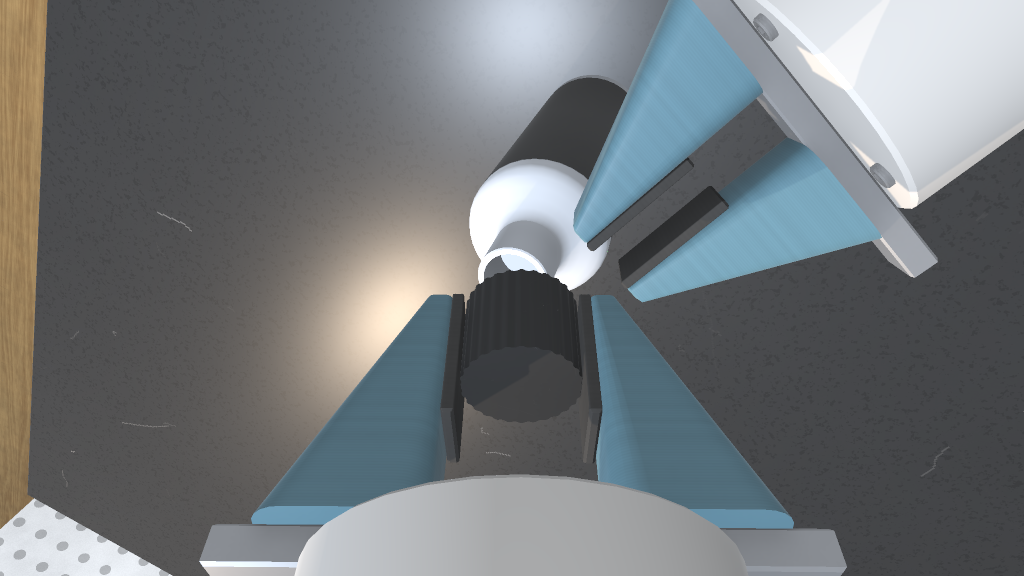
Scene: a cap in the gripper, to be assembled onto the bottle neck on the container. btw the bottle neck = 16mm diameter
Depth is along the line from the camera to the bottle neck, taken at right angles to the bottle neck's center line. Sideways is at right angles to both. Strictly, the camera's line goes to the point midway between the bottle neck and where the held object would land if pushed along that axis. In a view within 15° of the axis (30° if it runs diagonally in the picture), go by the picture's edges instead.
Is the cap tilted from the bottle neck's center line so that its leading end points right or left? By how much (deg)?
left, 17°
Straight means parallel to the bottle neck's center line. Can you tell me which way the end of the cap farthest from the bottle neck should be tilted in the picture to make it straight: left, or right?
Left
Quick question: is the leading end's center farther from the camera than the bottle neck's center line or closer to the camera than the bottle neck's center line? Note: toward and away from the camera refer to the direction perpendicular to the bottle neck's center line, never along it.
closer
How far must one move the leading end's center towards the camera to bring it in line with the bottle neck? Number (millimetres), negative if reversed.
-4.0
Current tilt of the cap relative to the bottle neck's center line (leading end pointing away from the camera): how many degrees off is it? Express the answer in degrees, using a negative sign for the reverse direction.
-6
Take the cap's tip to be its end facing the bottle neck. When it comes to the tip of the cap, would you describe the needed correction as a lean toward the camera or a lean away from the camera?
Away
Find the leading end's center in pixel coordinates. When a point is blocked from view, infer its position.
(521, 310)
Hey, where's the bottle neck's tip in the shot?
(512, 280)
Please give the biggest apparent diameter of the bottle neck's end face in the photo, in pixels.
74 px
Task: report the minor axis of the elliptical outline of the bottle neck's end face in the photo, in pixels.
60 px
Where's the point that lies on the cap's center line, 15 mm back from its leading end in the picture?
(521, 369)
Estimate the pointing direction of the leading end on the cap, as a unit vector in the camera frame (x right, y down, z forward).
[0.01, -0.69, 0.72]
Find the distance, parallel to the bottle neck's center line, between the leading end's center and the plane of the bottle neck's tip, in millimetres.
13.5 mm
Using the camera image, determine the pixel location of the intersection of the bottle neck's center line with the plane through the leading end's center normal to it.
(494, 314)
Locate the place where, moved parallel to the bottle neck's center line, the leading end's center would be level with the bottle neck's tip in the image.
(537, 275)
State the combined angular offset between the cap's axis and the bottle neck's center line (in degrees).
18°
